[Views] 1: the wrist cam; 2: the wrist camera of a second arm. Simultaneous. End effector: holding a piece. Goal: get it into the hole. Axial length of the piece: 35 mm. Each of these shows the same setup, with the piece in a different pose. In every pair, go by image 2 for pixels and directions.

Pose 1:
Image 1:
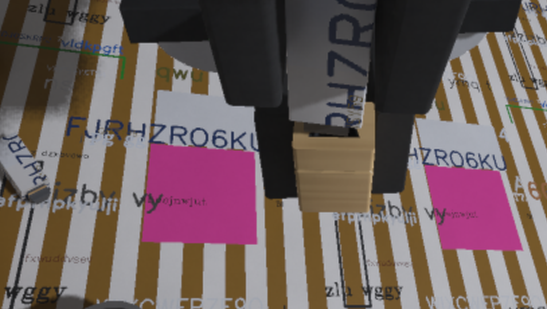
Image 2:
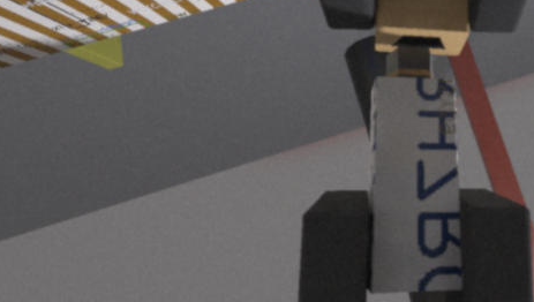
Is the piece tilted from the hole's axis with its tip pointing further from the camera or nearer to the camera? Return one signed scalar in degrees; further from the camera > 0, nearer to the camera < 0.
-0.1
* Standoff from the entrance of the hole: 1 mm

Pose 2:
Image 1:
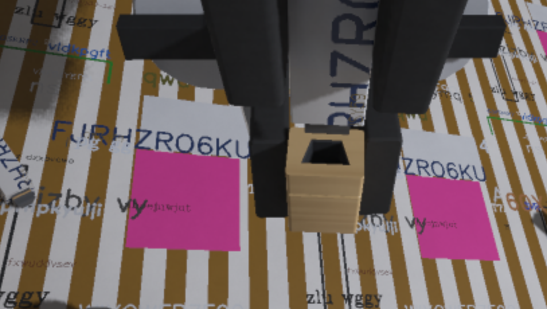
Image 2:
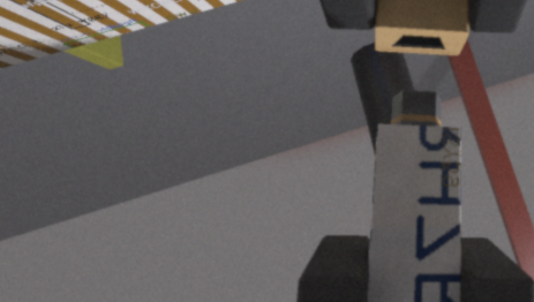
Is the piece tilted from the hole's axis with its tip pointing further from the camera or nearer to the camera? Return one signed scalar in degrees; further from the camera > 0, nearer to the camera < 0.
0.0
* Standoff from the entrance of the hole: 9 mm

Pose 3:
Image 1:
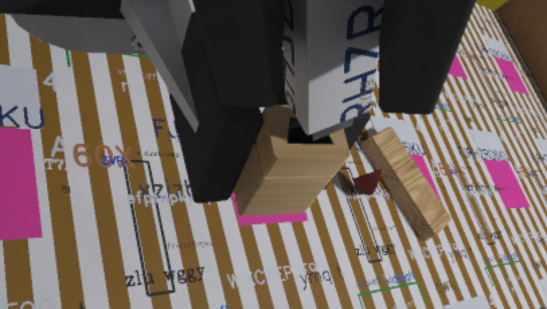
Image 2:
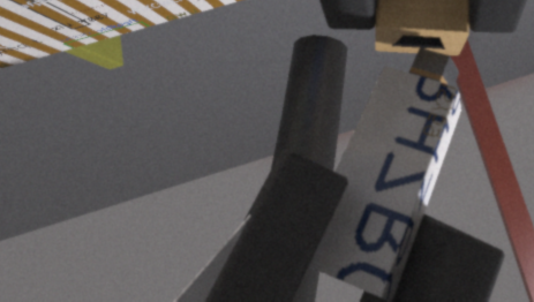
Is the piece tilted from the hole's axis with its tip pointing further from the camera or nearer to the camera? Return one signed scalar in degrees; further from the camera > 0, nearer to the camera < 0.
7.5
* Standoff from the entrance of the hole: 3 mm

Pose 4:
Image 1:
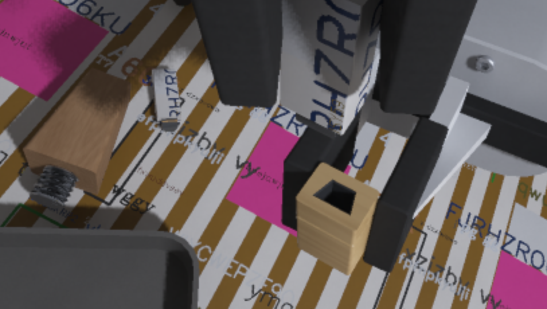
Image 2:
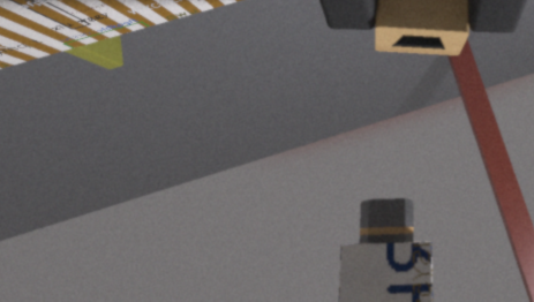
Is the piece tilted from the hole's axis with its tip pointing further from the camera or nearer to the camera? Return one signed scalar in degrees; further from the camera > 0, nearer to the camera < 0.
-0.2
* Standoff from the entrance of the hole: 24 mm
